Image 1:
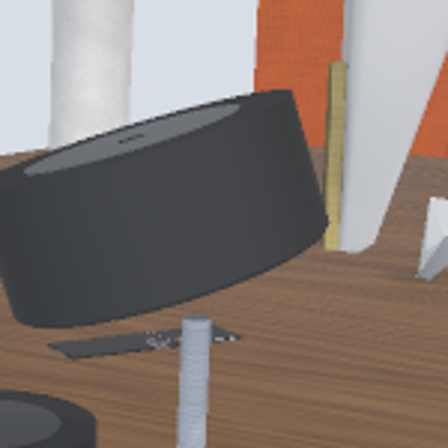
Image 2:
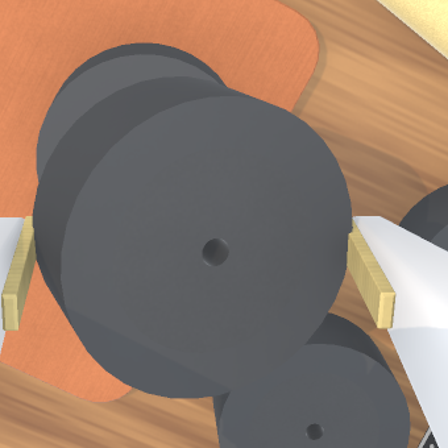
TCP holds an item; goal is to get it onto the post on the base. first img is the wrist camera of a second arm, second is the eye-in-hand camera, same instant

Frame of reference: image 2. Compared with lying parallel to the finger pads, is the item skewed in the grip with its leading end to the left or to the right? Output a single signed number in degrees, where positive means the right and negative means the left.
-19
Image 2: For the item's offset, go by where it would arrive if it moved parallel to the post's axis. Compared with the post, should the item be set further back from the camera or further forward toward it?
Further back
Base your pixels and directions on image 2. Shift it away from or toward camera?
Away
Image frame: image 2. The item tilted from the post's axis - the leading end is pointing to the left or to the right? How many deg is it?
Left, 19 degrees
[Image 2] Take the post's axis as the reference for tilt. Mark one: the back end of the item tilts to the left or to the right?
right
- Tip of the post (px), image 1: x=196, y=317
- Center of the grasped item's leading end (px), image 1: x=171, y=269
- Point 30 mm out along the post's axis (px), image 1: x=204, y=132
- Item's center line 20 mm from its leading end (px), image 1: x=135, y=149
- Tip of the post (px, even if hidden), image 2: x=145, y=212
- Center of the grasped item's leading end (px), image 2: x=168, y=213
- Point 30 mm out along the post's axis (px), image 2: x=146, y=272
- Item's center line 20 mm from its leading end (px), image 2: x=211, y=248
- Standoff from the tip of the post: 8.3 mm
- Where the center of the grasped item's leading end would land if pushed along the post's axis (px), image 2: x=167, y=199
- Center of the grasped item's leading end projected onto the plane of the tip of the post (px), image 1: x=169, y=320
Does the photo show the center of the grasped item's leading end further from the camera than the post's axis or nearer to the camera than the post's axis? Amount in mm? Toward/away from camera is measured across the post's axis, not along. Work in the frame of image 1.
Nearer, 2.7 mm
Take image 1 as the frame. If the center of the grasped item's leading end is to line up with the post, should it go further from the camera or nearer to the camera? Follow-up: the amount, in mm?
Further, 2.7 mm
